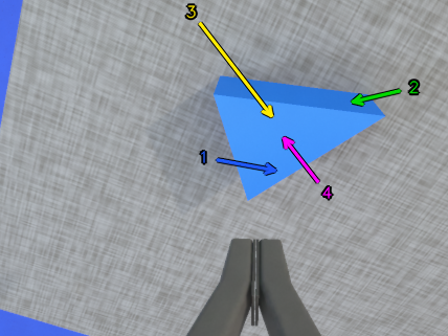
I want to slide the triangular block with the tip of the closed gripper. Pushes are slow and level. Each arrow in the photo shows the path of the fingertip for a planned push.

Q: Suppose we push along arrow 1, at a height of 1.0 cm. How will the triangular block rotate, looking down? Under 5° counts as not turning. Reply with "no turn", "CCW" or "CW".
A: CCW
